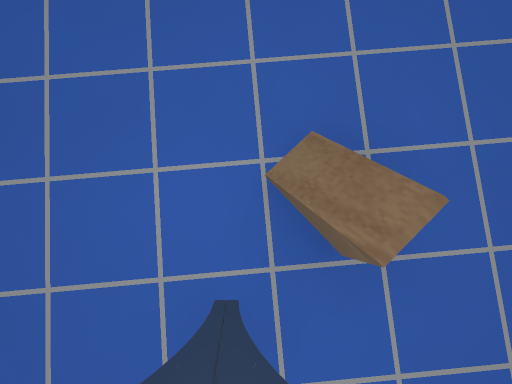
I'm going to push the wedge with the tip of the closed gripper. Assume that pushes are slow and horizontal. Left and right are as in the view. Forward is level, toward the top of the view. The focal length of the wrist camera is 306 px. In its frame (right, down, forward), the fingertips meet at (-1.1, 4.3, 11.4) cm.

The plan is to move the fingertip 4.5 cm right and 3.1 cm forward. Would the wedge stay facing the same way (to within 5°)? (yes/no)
no
